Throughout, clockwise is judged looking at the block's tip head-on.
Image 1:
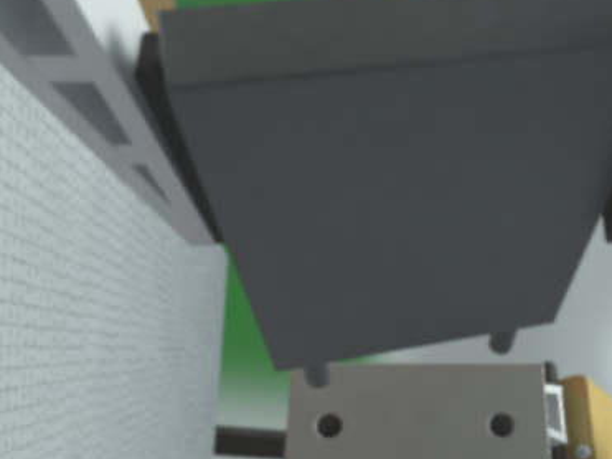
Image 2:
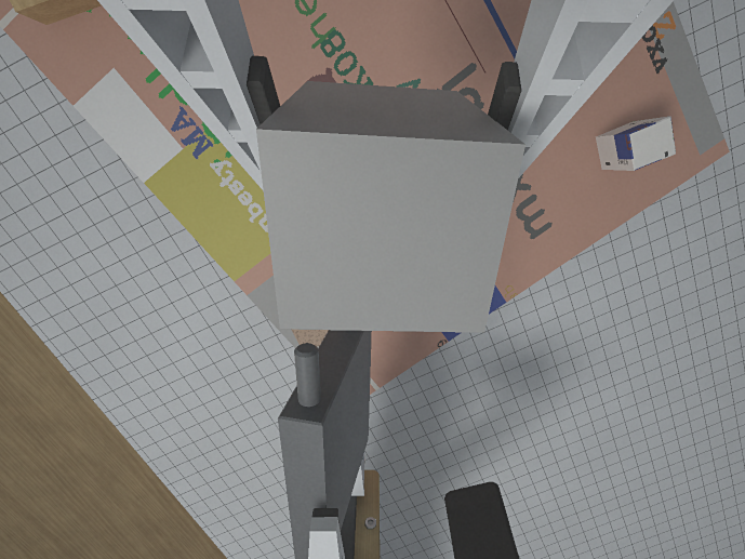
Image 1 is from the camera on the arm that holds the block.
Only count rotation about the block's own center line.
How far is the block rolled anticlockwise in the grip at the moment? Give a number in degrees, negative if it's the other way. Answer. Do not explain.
-12
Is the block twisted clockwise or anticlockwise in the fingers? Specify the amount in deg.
Clockwise, 12 deg
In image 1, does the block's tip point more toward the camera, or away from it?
Away
